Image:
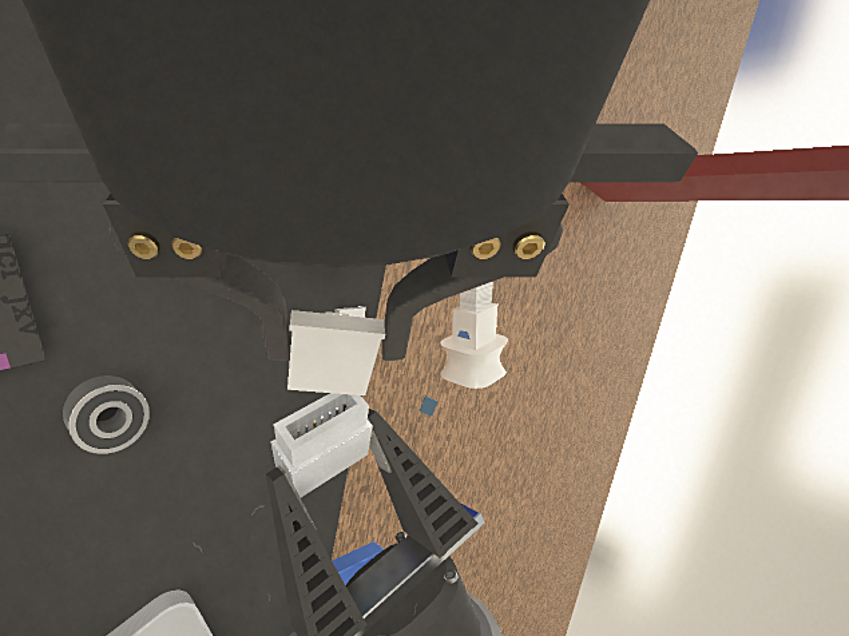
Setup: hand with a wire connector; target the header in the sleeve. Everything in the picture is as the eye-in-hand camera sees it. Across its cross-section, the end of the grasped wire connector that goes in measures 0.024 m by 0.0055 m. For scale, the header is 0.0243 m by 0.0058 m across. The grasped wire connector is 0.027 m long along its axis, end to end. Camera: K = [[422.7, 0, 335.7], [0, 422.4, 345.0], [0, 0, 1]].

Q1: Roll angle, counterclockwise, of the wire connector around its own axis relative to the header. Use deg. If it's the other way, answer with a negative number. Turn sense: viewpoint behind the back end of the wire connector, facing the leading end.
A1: -34
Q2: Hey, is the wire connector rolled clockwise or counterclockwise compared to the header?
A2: clockwise
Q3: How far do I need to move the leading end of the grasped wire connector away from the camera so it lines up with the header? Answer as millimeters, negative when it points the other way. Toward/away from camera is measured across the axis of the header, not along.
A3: -3
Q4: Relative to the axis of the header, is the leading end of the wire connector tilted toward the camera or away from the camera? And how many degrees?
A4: toward, 4°
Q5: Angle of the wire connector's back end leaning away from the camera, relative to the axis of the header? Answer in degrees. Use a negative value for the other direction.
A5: 4
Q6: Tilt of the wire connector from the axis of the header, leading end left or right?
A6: left
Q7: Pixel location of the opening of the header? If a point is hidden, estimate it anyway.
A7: [322, 414]
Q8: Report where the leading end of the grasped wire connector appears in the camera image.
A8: [326, 386]
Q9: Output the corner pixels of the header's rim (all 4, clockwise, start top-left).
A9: [285, 426], [347, 391], [357, 403], [294, 440]
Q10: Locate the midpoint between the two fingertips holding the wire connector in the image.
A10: [336, 353]
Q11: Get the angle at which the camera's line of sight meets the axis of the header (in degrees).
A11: 32°
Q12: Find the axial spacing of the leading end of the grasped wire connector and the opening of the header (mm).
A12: 11 mm
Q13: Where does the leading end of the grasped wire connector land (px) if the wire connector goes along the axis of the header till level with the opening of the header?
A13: [326, 406]
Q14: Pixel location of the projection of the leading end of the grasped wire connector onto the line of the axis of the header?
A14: [321, 395]
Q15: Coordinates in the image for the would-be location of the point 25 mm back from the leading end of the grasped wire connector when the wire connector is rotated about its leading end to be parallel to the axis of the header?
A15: [326, 331]
